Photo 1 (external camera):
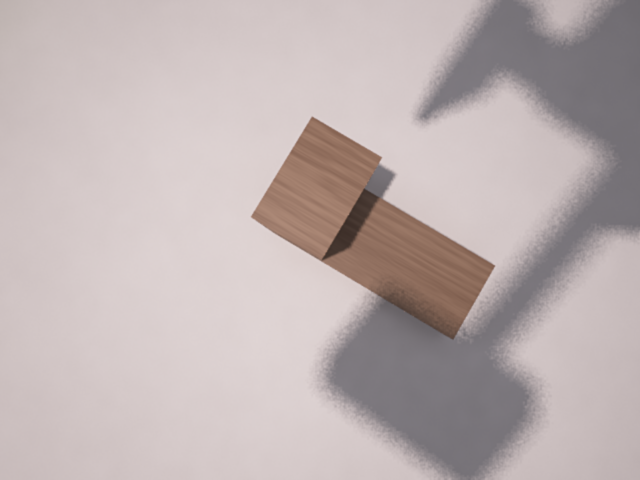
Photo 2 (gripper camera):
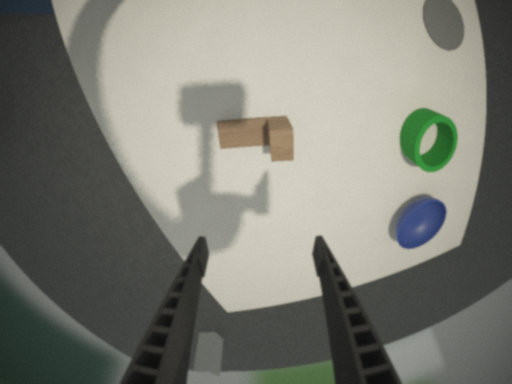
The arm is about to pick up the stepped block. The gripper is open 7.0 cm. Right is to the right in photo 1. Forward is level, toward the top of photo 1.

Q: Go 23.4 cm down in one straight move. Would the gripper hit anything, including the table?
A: Yes
